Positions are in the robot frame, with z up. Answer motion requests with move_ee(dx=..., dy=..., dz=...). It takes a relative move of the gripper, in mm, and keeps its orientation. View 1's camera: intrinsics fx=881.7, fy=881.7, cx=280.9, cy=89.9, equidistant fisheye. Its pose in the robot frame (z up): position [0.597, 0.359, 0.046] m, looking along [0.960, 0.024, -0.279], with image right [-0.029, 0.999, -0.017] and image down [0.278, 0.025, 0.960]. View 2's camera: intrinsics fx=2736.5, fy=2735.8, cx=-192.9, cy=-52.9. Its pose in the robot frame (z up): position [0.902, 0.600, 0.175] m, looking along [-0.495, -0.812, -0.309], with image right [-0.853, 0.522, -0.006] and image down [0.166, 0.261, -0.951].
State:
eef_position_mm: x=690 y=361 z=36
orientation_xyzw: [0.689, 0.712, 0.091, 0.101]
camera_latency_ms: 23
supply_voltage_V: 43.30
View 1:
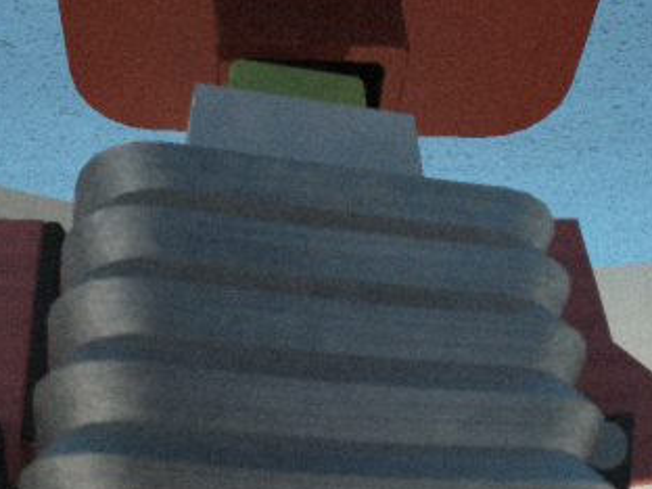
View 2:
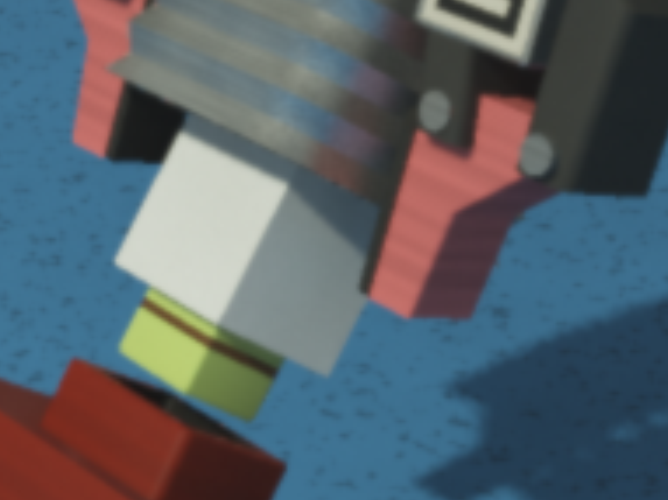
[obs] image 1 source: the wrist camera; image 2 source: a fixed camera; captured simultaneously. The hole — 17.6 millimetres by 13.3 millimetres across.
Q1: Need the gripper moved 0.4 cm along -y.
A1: move_ee(dx=0, dy=-4, dz=0)
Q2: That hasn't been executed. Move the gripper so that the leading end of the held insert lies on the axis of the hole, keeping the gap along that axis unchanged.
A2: move_ee(dx=2, dy=3, dz=1)
